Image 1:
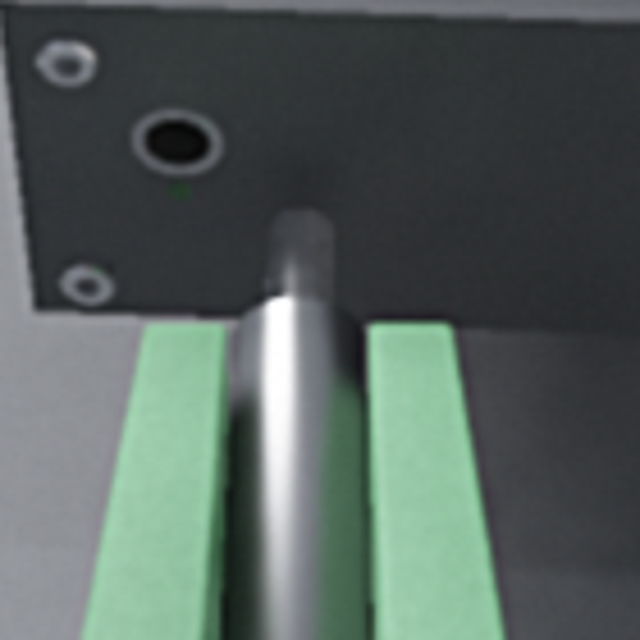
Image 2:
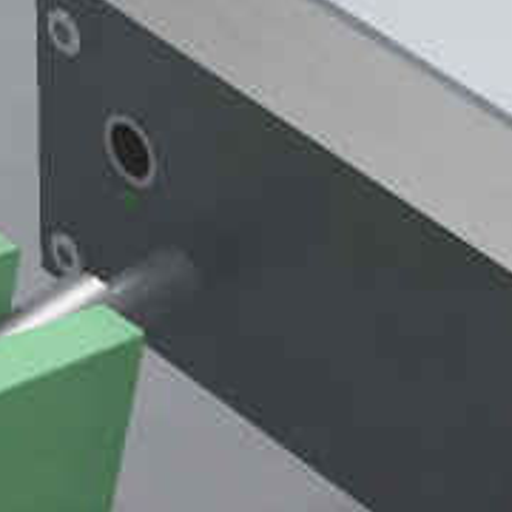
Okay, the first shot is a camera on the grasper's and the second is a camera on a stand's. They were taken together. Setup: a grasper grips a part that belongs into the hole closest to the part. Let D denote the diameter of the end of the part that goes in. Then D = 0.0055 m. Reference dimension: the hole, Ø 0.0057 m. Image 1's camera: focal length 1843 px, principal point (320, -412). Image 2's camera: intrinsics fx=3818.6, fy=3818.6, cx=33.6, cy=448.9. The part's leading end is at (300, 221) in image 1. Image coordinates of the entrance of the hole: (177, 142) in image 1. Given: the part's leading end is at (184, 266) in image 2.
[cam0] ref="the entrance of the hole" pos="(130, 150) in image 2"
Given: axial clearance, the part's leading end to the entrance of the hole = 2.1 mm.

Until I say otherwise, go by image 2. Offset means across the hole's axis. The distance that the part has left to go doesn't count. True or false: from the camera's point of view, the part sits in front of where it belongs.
True
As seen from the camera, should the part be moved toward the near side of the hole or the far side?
far
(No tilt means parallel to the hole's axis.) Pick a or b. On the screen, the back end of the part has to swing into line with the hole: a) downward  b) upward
b
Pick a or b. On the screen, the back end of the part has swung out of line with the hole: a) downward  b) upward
a
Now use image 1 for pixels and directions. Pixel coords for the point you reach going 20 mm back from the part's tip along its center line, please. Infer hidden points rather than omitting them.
(298, 449)
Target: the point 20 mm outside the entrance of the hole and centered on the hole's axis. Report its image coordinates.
(147, 353)
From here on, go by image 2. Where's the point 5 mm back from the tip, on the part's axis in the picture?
(146, 291)
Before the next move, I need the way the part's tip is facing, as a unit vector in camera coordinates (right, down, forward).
[0.74, -0.49, 0.46]
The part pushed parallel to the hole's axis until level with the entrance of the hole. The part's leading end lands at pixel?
(201, 257)
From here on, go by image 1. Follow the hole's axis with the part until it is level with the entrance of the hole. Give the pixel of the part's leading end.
(302, 201)
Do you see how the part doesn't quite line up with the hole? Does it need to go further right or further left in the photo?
It needs to go further left.
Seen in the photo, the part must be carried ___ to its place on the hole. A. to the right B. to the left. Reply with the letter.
B
